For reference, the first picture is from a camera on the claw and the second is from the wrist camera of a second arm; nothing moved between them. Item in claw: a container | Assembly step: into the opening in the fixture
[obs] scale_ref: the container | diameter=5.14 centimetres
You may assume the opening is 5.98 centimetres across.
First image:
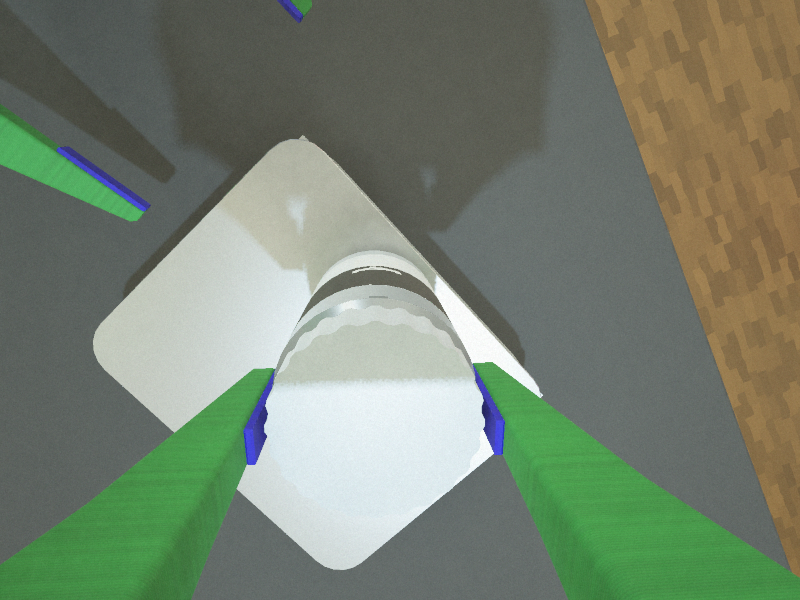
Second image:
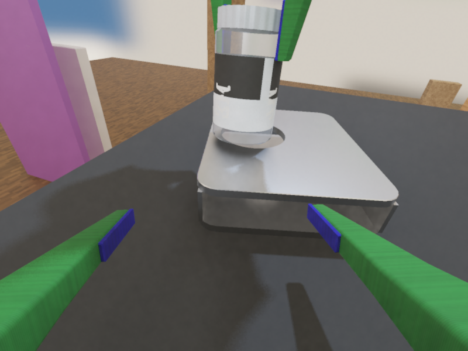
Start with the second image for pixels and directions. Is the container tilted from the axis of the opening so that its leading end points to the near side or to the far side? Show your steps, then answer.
If it were straight, the container would be seen about 66° from end-on
It's seen about 71° from end-on
Its back end leans 71 - 66 = 5° to the far side, so its leading end points to the near side
Answer: Near side

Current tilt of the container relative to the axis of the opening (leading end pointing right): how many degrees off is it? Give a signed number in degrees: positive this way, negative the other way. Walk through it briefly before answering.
Leading end at (241, 135)
50 mm back along its center line: (247, 74)
If it were straight, that would be at (246, 74)
The difference has a component of 0.2 px right
At about 1.3 px/mm, that's 0.2 / 1.3 = 0.2 mm
Its back end leans asin(0.2 / 50) = 0° that way
Answer: 0

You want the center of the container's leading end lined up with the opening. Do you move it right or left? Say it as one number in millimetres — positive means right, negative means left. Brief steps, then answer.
Leading end at (241, 135), opening at (253, 133)
Gap along the axis ≈ 2.8 mm
Pushed straight in, it lands at (241, 138)
Its miss has a component of 11.0 px left
Scale that way ≈ 1.1 px/mm
Offset = 11.0 / 1.1 = 10.0 mm
Answer: 10.0

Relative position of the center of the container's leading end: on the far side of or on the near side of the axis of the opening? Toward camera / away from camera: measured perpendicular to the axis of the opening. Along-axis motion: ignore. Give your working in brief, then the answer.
The second image: leading end at (241, 135), opening at (253, 133)
The first image: leading end at (374, 310), opening at (376, 345)
Let g be the gap along the axis, d the offset away from the second image's camera, and s the offset to the right in the second image
s ≈ -10.0 mm
In the second image it looks -2.7 mm out along the axis: 0.92 g + 0.4 d + 0.01 s = -2.7
In the first image it looks -3.3 mm across the axis (right is positive): 0.76 d - 0.65 s = -3.3
Solving: g = 2.8 mm, d = -12.9 mm
Answer: Near side
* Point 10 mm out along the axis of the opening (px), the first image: (375, 352)
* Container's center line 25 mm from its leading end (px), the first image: (374, 329)
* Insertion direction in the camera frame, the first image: [0.00, -0.19, 0.98]
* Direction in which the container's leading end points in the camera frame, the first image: [-0.06, -0.26, 0.96]
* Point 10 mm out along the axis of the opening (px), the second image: (254, 123)
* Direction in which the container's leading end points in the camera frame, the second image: [-0.07, 0.88, 0.47]
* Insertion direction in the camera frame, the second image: [-0.06, 0.83, 0.55]
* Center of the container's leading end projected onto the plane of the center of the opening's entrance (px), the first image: (374, 309)

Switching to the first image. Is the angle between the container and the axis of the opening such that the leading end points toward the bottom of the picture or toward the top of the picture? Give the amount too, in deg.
4° up

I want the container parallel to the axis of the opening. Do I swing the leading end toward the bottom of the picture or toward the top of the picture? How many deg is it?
4° down
